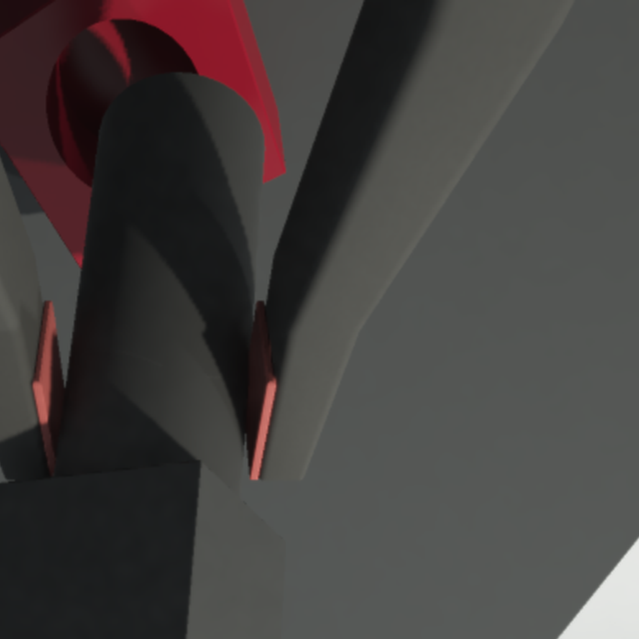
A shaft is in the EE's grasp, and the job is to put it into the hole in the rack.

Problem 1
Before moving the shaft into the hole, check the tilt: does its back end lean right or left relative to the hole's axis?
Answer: Left

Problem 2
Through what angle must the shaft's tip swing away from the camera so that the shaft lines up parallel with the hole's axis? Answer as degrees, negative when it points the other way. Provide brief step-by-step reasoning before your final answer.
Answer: If it were straight, the shaft would be seen about 25° from end-on
It's seen about 45° from end-on
Its back end leans 45 - 25 = 20° farther from the camera, so its tip points closer to the camera
Final answer: 20

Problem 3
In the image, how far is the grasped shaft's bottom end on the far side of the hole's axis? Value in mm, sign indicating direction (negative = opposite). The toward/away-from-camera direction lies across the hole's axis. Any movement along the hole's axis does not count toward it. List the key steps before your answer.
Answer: Tip at (181, 151), hole at (126, 117)
Gap along the axis ≈ 13.2 mm
Pushed straight in, it lands at (182, 118)
Its miss has a component of 5.8 px closer to the camera
Scale that way ≈ 5.55 px/mm
Offset = 5.8 / 5.55 = 1.0 mm
Final answer: -1.0

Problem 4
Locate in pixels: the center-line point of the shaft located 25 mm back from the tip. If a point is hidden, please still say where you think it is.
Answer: (169, 266)

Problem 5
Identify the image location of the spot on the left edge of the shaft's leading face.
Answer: (99, 140)

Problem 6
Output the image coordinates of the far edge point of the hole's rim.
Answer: (122, 198)
